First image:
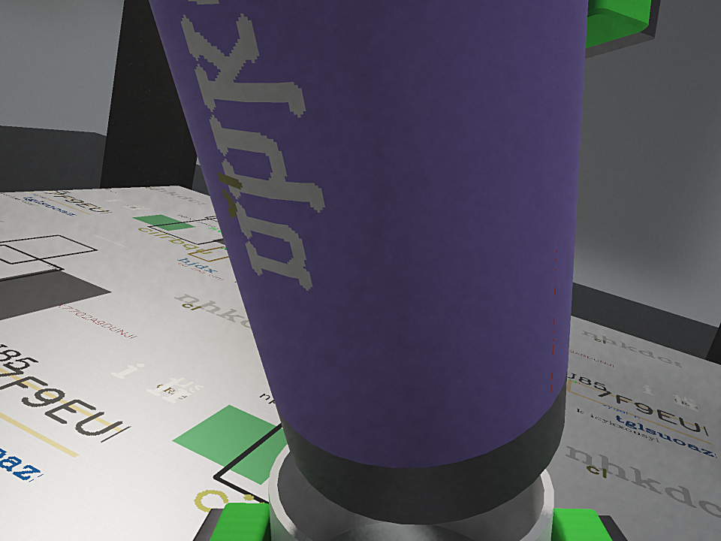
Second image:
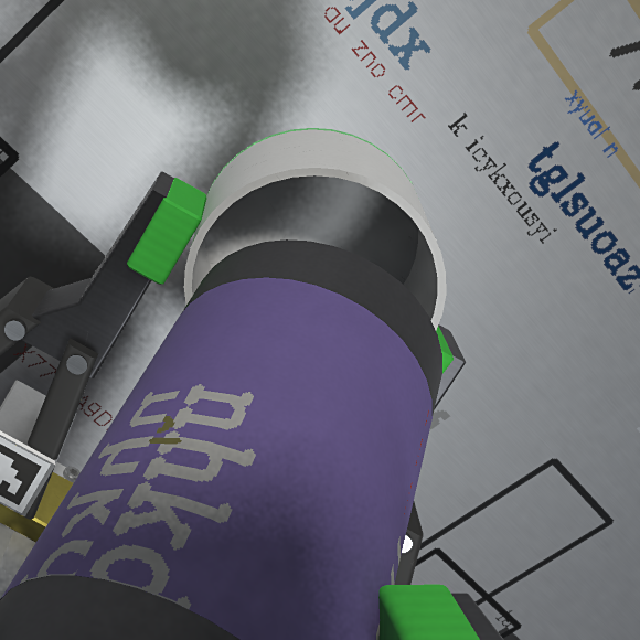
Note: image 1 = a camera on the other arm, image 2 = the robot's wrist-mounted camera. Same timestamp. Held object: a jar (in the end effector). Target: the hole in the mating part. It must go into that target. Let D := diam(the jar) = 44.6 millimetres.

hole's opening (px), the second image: (311, 290)
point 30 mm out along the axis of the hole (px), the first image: (411, 312)
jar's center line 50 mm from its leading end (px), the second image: (219, 560)
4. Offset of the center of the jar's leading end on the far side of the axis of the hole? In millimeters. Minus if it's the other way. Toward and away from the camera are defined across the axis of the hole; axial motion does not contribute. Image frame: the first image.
-3.0
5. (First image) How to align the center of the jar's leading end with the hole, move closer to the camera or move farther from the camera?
farther
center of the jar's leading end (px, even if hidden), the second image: (312, 341)
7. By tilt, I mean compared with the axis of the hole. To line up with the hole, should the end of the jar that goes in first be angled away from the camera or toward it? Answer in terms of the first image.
toward
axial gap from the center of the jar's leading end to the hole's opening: 14.1 mm
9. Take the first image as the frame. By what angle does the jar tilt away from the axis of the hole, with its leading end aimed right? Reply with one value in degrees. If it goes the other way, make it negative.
+6.2
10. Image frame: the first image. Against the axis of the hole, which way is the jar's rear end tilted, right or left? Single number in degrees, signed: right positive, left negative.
-6.2
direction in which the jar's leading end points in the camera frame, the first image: [0.14, 0.83, 0.54]
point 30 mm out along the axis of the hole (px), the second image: (314, 366)
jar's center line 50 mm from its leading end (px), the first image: (384, 116)
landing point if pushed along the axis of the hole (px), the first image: (420, 484)
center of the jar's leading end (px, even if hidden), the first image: (421, 410)
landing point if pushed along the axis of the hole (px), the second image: (311, 307)
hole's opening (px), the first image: (408, 473)
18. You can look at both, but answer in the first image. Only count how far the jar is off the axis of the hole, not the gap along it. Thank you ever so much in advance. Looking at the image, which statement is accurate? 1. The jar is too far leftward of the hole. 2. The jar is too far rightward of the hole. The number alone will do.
2
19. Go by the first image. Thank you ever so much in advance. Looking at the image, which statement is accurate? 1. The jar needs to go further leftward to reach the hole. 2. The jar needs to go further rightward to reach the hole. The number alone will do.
1
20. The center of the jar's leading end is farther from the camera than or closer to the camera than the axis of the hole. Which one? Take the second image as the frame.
farther
